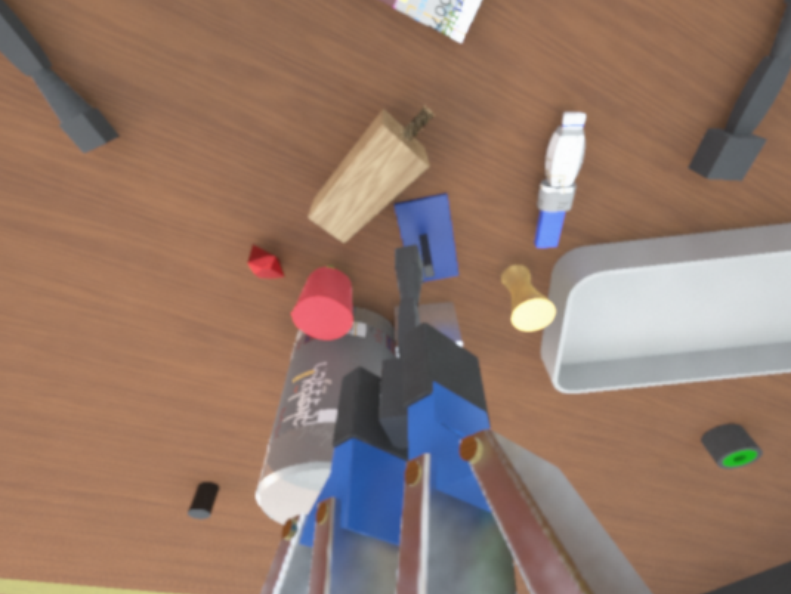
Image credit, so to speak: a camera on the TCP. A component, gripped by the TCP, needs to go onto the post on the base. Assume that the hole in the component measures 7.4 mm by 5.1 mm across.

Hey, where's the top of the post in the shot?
(429, 271)

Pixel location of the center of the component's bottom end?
(409, 256)

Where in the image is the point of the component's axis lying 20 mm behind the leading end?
(409, 286)

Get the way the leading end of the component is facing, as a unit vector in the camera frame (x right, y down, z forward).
[0.01, -0.61, 0.79]

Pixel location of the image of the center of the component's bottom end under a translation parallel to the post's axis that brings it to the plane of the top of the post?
(409, 255)

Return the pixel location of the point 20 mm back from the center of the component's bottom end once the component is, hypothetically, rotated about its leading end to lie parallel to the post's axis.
(411, 284)

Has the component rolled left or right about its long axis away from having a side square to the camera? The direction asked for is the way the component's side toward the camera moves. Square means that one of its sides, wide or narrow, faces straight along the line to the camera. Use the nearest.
left

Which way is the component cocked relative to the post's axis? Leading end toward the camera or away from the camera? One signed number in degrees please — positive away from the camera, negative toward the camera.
-3

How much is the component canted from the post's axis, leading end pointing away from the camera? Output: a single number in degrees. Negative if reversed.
-3

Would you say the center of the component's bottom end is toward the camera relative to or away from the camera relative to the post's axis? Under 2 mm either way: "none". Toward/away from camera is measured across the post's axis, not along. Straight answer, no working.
toward

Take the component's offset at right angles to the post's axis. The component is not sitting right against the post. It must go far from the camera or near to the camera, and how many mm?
Far from the camera, by 10.5 mm.

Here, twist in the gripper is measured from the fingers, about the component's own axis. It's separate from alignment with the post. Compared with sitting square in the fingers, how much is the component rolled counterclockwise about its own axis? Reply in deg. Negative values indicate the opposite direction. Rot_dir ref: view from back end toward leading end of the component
-32

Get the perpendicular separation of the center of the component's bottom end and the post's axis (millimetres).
13.3
